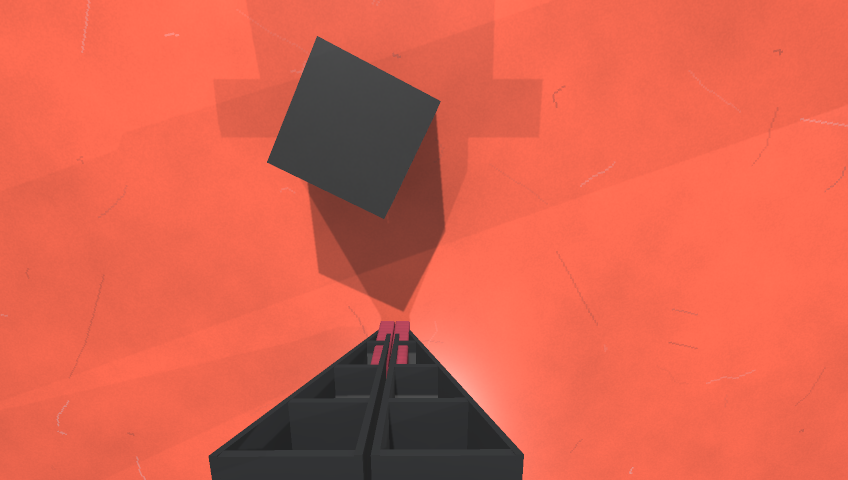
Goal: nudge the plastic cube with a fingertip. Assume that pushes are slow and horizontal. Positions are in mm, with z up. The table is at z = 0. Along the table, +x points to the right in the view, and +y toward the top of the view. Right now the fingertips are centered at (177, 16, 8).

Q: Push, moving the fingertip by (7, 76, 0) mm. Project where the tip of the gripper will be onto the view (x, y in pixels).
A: (413, 129)

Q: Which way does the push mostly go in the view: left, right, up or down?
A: up

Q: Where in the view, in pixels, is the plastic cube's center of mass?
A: (362, 134)

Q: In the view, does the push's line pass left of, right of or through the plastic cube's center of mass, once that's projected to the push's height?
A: Right of it

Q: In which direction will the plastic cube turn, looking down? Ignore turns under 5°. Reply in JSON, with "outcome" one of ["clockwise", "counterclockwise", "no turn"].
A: {"outcome": "counterclockwise"}

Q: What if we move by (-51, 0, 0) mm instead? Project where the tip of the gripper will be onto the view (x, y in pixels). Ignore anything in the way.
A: (261, 338)
